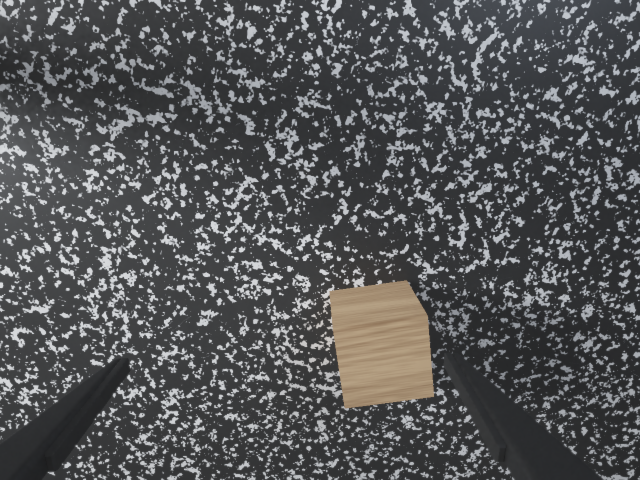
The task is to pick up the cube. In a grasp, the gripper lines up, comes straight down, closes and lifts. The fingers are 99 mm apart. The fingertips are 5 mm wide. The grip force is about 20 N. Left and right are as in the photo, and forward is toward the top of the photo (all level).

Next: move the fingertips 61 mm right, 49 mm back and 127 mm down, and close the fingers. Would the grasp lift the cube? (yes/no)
yes

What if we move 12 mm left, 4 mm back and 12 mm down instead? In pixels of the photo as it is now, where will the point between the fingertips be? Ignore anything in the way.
(255, 352)

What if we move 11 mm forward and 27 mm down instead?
(291, 295)

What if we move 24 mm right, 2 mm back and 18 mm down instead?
(358, 337)
